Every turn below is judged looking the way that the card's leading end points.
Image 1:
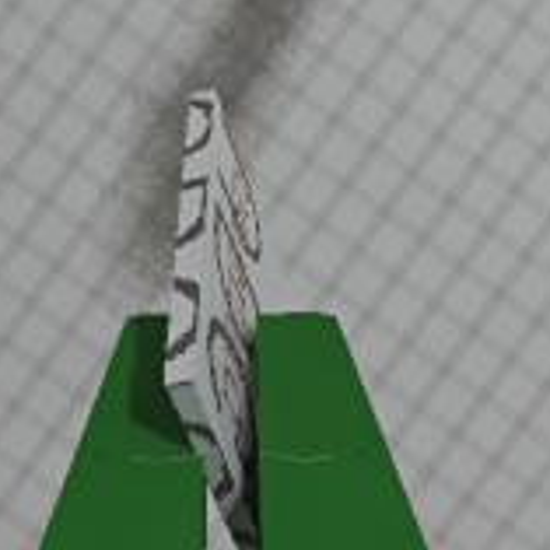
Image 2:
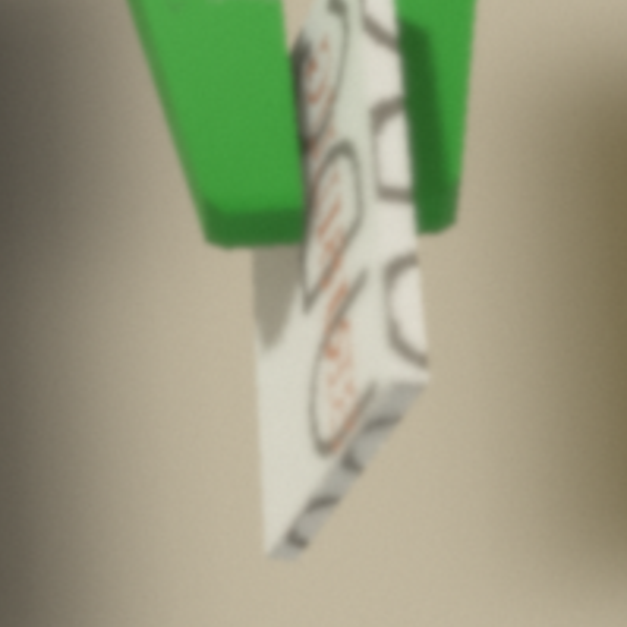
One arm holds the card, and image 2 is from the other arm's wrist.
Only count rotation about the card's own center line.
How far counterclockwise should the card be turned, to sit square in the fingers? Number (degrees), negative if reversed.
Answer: -17

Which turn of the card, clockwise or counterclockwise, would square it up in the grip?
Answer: Clockwise
